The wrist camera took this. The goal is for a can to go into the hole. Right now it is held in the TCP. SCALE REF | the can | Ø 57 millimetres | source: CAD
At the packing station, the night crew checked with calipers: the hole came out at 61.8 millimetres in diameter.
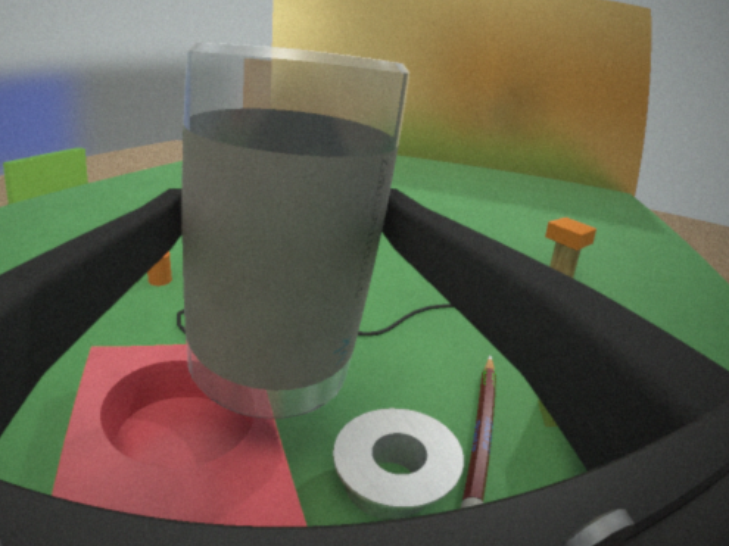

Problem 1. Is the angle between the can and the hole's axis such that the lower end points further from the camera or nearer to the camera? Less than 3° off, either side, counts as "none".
Further
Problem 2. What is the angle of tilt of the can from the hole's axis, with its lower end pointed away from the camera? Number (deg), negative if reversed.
6.1
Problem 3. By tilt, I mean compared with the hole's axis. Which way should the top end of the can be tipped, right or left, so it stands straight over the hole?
It should be tipped left.
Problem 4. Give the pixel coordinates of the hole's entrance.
(176, 407)
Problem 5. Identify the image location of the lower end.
(267, 360)
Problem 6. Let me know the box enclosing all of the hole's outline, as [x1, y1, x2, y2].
[100, 360, 255, 468]
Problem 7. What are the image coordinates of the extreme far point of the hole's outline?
(178, 360)
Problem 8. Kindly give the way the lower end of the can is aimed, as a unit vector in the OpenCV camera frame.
[-0.09, 0.92, 0.38]
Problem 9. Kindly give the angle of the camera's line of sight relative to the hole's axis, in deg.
45.7
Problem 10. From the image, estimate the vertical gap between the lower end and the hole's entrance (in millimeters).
24.5
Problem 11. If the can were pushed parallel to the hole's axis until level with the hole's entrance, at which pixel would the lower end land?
(267, 407)
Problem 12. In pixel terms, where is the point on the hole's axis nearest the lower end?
(168, 359)
